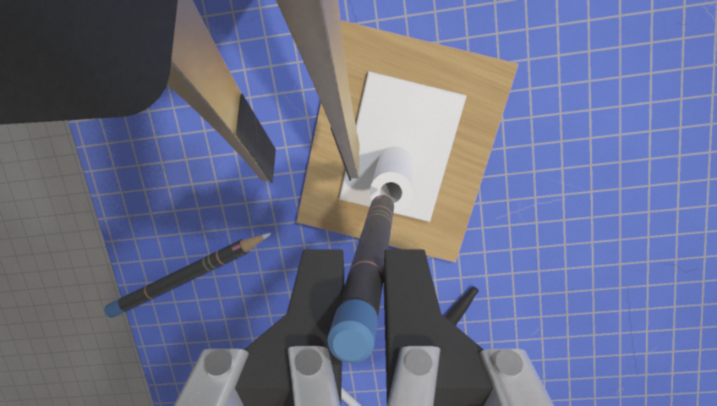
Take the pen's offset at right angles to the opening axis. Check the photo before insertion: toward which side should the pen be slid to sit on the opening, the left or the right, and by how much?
The right, 2 mm
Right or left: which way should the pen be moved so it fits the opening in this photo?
right
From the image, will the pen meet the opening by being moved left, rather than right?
No
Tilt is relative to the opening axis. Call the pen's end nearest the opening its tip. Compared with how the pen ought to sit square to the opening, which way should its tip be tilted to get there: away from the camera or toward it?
Toward it
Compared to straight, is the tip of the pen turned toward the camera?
No
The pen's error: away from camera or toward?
Toward the camera.
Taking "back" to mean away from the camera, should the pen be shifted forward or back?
back
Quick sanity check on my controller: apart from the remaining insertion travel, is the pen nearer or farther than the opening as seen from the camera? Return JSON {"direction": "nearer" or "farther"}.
{"direction": "nearer"}
